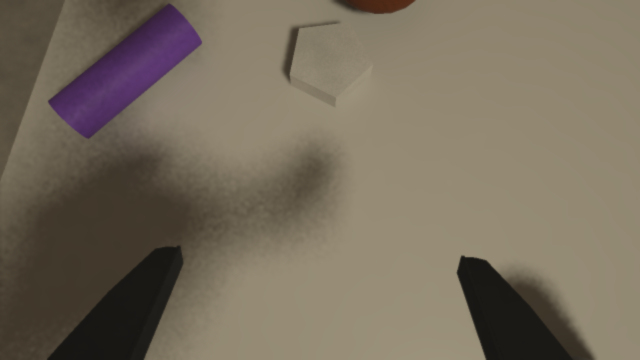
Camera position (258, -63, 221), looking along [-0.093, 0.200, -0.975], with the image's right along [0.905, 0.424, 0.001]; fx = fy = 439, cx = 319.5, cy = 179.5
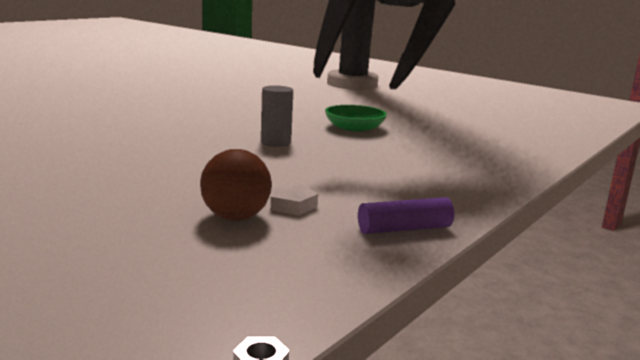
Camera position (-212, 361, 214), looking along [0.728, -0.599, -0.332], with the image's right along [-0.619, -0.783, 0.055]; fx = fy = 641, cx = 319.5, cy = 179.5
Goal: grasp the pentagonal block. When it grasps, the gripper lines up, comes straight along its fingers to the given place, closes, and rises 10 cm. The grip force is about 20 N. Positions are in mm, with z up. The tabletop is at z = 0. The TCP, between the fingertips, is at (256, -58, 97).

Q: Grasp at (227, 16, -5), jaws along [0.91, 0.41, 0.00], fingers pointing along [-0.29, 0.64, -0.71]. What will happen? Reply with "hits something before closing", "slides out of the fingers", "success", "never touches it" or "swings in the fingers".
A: hits something before closing
